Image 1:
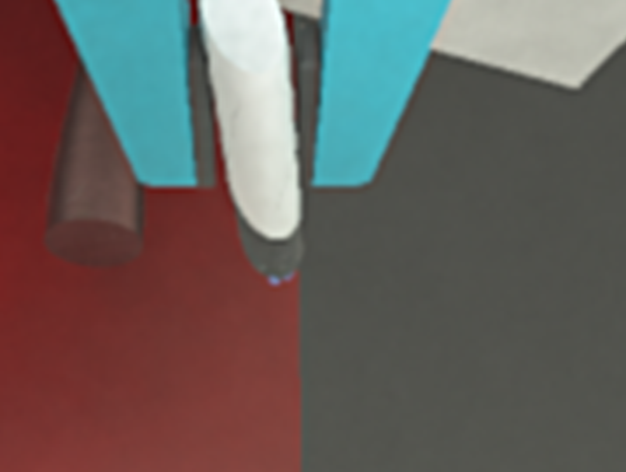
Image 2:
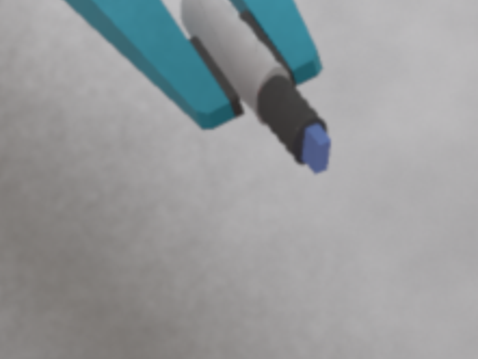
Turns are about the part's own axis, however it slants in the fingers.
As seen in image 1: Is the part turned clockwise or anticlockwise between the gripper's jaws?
anticlockwise
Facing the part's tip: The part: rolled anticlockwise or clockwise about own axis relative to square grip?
clockwise
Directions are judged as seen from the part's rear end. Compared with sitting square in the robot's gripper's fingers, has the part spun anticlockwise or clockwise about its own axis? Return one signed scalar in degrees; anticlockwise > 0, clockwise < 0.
17
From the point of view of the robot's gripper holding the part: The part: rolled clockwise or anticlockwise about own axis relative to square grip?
anticlockwise
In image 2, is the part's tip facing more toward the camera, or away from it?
toward
